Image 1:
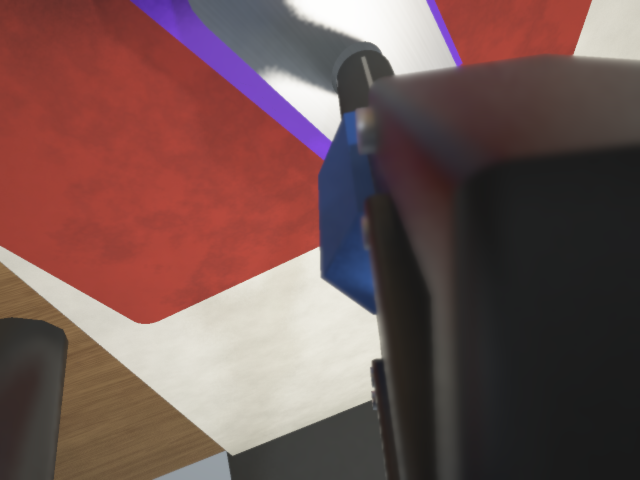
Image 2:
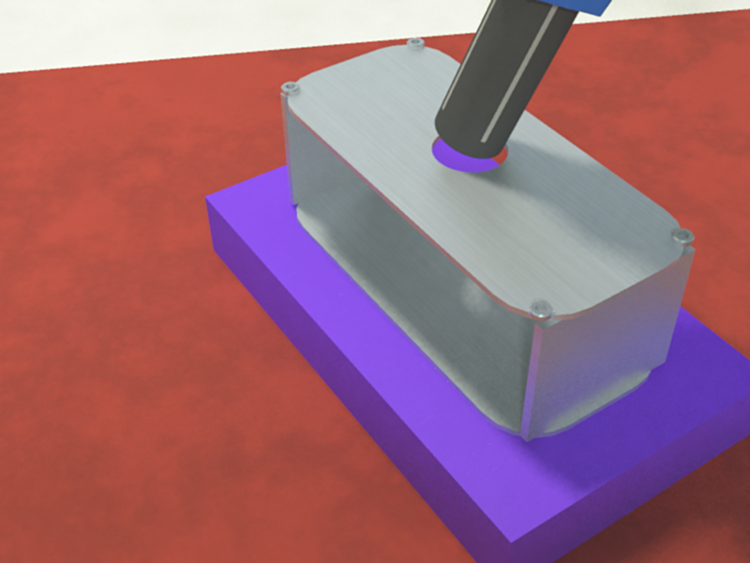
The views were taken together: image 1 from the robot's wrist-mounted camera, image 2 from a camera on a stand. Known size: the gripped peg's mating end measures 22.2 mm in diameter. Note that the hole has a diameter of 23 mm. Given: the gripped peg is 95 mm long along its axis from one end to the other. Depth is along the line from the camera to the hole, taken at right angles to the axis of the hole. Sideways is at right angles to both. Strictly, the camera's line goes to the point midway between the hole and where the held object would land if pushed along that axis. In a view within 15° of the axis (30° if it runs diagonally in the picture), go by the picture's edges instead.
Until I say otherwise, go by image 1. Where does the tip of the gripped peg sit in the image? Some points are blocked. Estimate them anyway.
(364, 80)

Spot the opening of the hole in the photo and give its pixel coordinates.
(358, 72)

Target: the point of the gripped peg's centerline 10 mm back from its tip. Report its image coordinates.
(367, 91)

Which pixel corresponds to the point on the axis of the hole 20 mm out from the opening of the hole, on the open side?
(380, 95)

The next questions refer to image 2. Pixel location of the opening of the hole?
(469, 149)

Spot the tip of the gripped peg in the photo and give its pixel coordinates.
(469, 132)

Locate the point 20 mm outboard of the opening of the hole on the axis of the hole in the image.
(473, 91)

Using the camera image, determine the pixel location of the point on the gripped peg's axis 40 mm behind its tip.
(525, 23)

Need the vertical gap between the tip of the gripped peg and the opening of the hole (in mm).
5 mm

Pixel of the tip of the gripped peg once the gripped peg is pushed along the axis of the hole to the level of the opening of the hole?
(468, 147)

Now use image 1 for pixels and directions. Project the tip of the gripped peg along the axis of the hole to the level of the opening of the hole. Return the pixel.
(358, 74)

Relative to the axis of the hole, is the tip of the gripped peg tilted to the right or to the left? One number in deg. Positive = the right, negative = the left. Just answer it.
11

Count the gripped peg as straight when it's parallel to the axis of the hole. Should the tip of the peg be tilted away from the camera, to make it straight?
No

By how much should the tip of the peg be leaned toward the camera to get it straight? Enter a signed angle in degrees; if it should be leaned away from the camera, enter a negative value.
16°

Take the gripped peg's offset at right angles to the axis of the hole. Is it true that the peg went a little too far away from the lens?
Yes
